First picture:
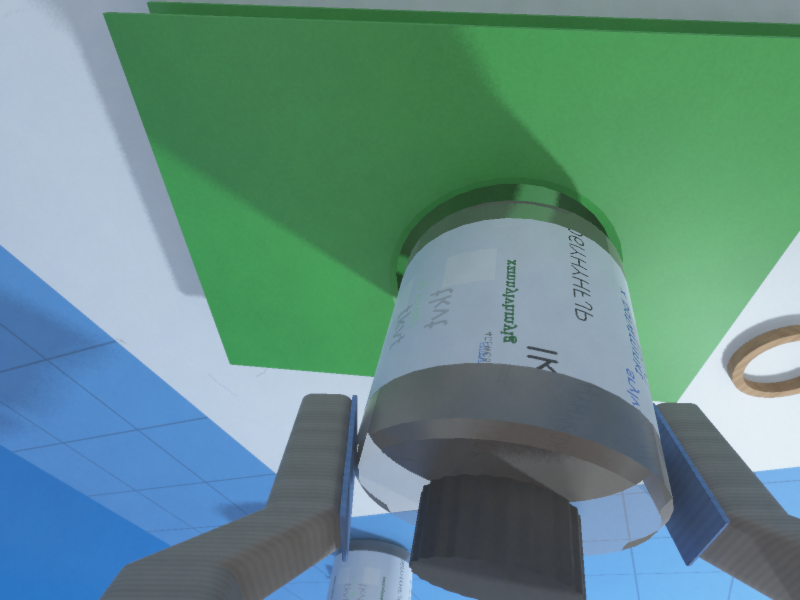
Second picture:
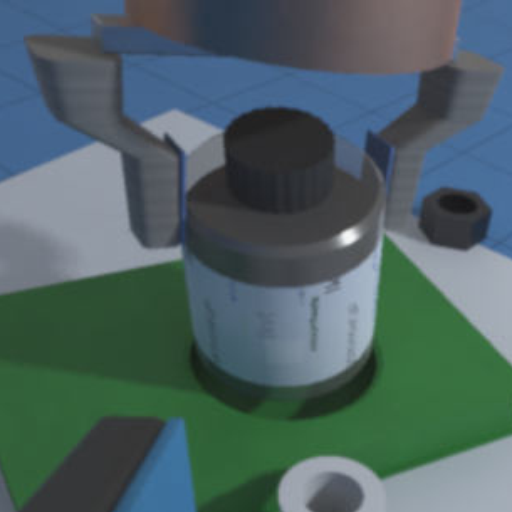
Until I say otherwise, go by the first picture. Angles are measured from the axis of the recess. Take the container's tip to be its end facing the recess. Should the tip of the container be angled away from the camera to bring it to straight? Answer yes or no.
yes
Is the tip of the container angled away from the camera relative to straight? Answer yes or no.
no
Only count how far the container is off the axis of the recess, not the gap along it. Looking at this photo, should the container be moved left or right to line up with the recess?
It should be moved left.
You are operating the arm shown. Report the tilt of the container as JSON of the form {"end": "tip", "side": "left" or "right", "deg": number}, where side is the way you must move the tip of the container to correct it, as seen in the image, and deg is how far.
{"end": "tip", "side": "left", "deg": 8}
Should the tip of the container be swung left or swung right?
It should be swung left.
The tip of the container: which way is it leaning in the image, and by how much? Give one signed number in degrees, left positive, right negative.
-8°
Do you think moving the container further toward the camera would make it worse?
Yes
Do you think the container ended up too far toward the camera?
Yes
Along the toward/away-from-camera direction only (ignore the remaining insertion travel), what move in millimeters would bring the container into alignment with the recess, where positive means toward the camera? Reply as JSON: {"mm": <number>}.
{"mm": -2.5}
